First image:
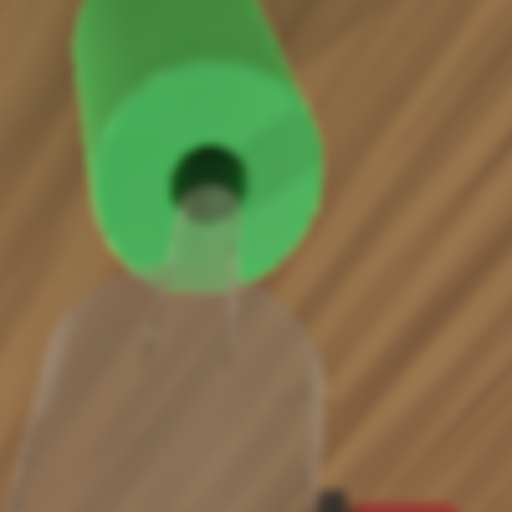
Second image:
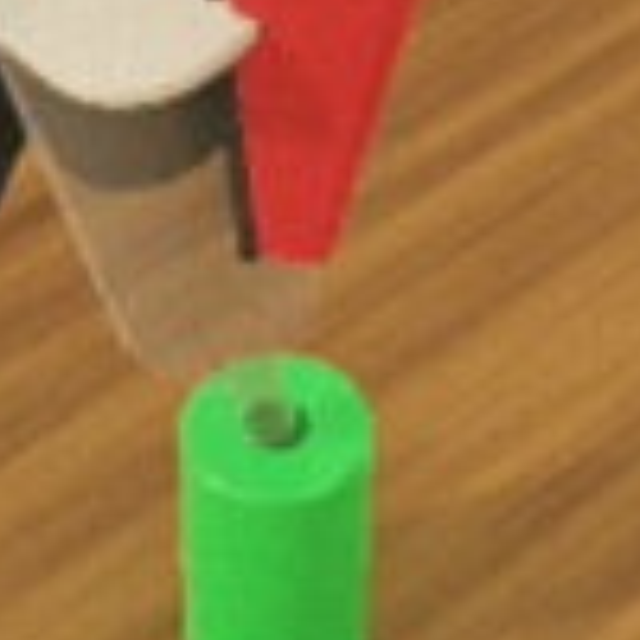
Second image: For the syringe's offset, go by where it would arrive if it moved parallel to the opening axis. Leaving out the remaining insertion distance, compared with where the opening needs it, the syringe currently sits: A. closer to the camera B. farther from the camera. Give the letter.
A
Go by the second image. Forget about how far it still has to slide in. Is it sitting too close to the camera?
Yes
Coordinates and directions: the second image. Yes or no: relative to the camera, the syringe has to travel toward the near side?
No
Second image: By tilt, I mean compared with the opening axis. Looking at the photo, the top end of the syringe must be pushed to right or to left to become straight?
right
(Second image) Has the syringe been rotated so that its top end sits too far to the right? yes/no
no
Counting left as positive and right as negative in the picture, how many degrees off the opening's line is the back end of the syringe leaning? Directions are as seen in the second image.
13°
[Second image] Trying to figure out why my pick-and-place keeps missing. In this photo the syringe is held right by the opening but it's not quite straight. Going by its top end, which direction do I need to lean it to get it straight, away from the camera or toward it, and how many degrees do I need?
Away from the camera, 5°
